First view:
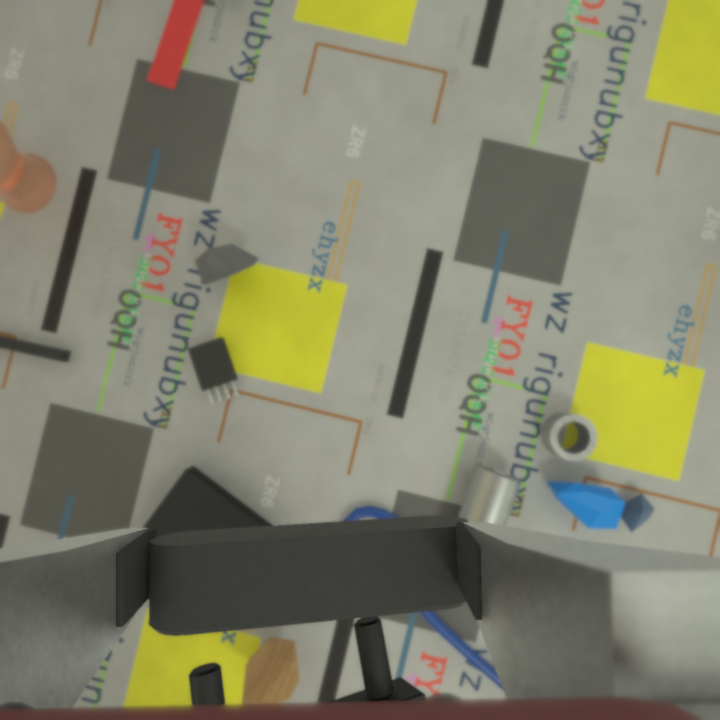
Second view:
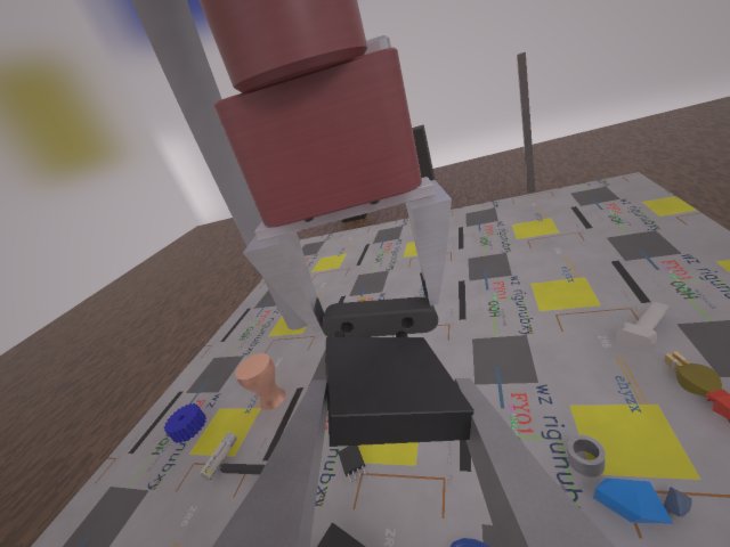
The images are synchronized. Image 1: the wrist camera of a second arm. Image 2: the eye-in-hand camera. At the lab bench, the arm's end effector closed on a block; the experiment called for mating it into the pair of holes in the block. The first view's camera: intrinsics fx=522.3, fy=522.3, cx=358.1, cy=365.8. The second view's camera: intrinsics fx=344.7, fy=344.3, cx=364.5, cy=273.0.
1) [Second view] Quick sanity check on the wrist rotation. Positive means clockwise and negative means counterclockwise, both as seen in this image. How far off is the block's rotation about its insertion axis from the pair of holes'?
8.7°
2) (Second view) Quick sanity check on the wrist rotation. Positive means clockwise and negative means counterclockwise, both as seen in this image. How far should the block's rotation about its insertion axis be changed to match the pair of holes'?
-8.7°
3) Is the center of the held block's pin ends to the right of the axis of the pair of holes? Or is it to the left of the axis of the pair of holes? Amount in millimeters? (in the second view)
4.2 mm left
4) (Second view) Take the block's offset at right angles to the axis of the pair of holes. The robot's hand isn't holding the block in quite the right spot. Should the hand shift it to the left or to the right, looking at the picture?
It should shift it to the right.
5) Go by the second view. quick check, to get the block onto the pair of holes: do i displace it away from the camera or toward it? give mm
toward the camera, 2.3 mm
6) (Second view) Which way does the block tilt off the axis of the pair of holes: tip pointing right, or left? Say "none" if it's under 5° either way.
Left
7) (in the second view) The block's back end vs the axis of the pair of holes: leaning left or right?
Right
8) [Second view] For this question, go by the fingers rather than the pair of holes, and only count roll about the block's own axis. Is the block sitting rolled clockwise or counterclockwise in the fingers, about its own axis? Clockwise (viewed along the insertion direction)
Clockwise
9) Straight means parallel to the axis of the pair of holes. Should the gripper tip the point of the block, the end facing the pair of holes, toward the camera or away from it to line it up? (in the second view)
Toward the camera
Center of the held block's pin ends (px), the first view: (290, 642)
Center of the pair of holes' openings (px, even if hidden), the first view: (310, 611)
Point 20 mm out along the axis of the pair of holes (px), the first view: (312, 712)
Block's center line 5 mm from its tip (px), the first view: (294, 667)
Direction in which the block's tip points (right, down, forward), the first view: [-0.19, -0.96, 0.21]
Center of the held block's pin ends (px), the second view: (370, 335)
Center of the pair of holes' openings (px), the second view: (377, 325)
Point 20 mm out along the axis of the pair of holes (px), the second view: (378, 345)
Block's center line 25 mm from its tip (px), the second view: (377, 356)
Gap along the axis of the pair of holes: 6.5 mm
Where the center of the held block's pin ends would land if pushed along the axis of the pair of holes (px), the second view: (370, 329)
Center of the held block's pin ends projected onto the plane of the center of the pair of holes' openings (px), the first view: (289, 610)
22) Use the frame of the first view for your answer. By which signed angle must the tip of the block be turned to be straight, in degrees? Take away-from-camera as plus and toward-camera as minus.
-6.1°
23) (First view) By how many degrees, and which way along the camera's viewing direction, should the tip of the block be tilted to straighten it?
6.1° toward the camera
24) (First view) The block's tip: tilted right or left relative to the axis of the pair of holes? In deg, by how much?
8.2° left
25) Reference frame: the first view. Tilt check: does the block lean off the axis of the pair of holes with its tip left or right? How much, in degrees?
8.2° left
